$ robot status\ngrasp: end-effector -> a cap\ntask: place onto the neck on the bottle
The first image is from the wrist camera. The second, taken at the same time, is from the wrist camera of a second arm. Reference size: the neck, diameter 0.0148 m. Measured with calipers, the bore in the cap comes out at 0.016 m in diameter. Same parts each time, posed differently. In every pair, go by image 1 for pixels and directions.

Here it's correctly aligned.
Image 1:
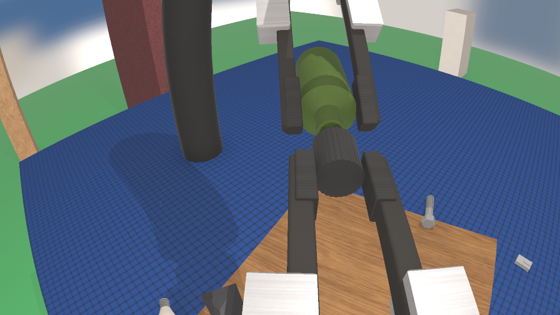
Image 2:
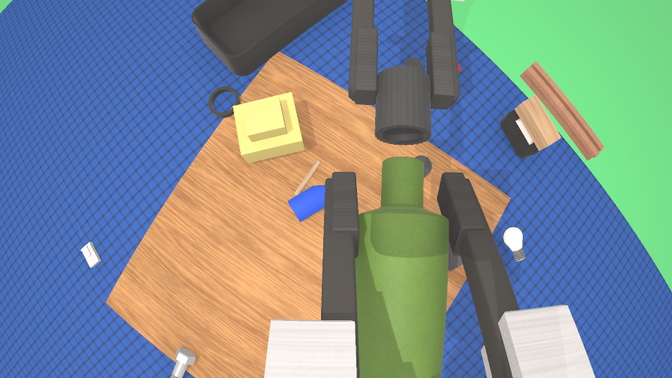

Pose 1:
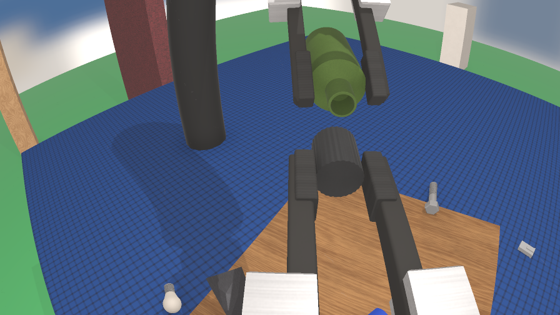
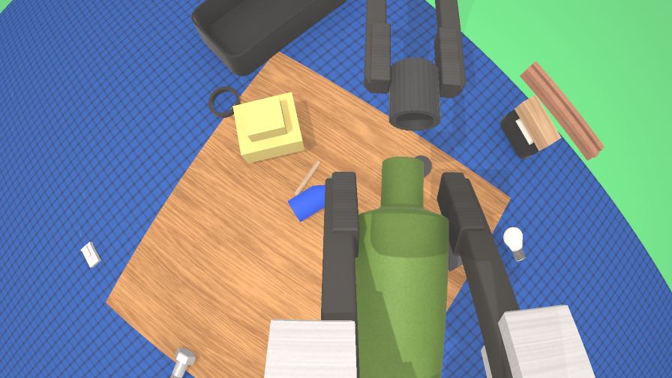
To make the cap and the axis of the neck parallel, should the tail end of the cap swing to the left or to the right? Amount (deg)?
0°
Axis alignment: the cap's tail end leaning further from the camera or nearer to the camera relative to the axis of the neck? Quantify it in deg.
0°

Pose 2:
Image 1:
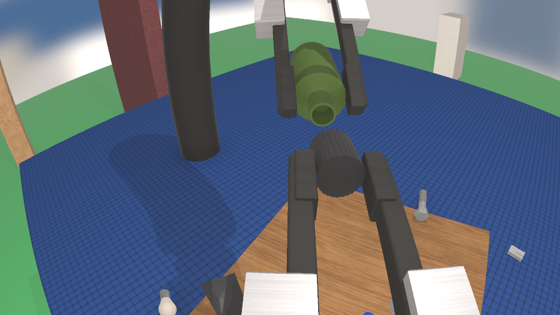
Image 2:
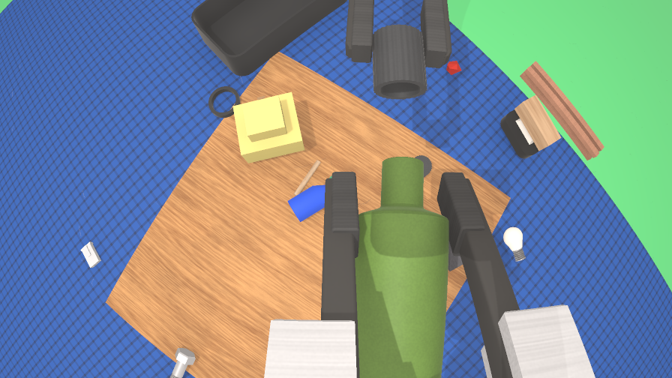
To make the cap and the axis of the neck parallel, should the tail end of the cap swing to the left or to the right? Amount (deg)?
5° left
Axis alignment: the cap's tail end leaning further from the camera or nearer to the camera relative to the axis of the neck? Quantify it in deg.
5° nearer

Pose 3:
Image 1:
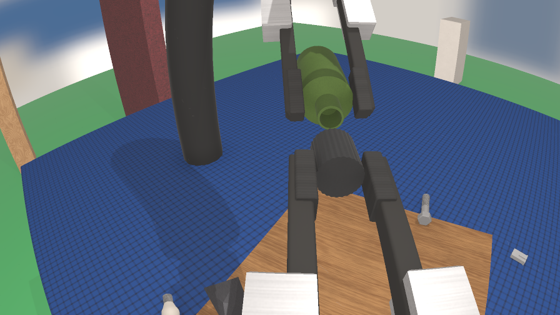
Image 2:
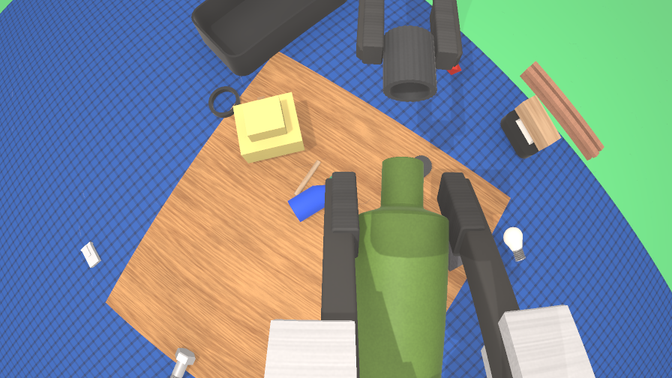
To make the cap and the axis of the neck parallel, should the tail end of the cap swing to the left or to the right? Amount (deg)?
2° left
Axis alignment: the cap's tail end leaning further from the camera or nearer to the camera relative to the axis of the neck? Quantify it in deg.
3° nearer

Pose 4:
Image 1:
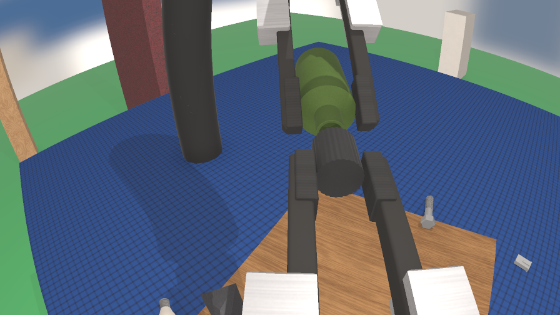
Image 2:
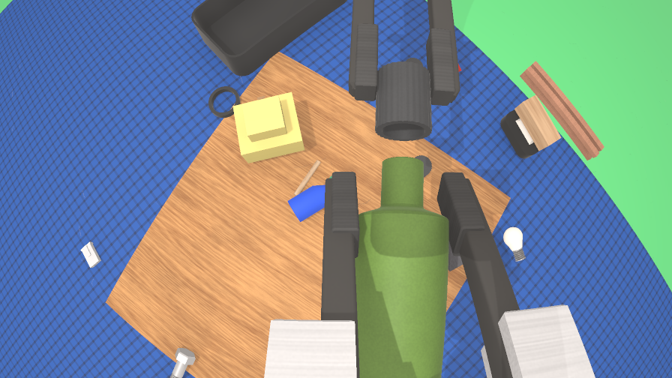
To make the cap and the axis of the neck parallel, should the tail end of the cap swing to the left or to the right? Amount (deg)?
0°
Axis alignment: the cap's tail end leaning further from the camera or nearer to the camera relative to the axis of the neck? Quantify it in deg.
0°
